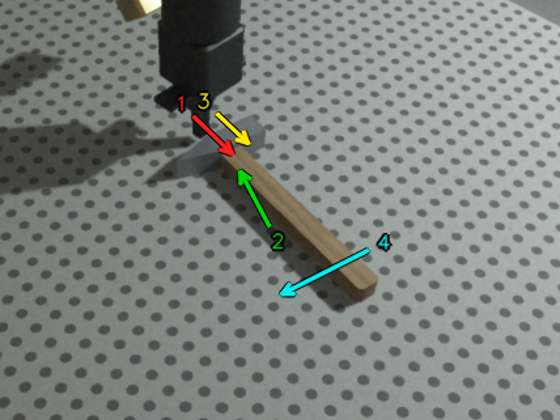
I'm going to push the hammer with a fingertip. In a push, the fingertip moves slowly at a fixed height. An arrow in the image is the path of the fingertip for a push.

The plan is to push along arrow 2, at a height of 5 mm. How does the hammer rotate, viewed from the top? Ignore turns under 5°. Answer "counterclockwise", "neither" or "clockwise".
counterclockwise
